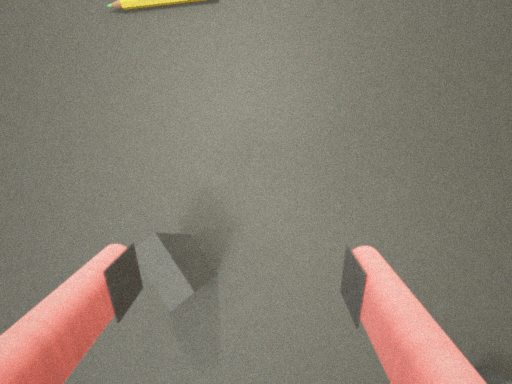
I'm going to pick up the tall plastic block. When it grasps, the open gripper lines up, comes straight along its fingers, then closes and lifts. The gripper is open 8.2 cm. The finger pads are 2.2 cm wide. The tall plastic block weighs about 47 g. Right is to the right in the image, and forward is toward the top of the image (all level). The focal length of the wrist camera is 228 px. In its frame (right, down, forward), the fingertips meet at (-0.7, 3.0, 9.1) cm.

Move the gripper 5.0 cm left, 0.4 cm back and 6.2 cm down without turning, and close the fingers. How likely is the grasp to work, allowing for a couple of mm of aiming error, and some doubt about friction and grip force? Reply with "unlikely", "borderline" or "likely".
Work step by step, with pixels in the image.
Open fingertips: (115, 260) and (235, 262)
Their height above the table: 5.2 cm
Way in: clear.
The fingers overlap it by 2.5 cm from their tips.
Width at the pads: 4.0 cm
Once gripped, the pads press on it head-on.
Weight: about 47 g
Center of mass: (182, 264)
The pads can hold that.
Answer: likely

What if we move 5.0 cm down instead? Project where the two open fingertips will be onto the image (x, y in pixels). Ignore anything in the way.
(182, 256) and (314, 257)

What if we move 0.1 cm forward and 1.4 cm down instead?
(155, 260) and (332, 262)

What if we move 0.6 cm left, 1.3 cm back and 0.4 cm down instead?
(126, 296) and (325, 299)

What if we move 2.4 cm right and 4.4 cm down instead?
(218, 257) and (359, 258)

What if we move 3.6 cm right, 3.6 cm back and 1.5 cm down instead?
(231, 347) and (424, 352)

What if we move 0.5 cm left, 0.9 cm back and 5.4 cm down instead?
(176, 270) and (306, 272)

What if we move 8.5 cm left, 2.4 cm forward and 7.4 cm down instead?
(85, 220) and (192, 220)
